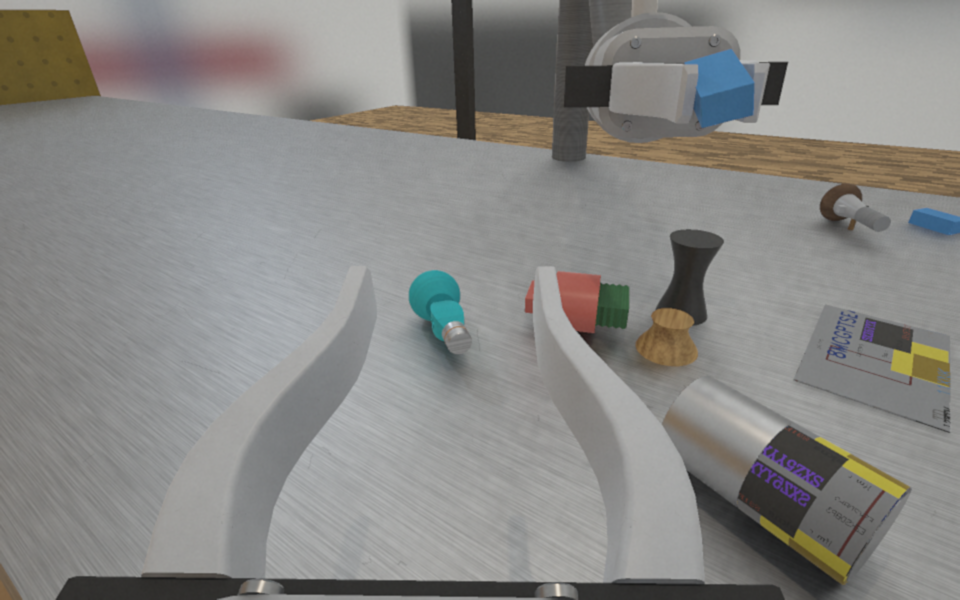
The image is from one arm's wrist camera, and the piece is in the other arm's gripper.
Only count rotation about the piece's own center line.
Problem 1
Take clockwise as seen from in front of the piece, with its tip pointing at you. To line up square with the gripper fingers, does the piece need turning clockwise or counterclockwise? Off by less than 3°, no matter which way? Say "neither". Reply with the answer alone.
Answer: clockwise
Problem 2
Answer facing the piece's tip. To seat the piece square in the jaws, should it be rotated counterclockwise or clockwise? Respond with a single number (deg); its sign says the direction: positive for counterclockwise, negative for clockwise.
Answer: -15.9
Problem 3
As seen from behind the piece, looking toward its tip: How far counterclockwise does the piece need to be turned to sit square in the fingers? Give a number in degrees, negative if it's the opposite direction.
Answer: 15.9
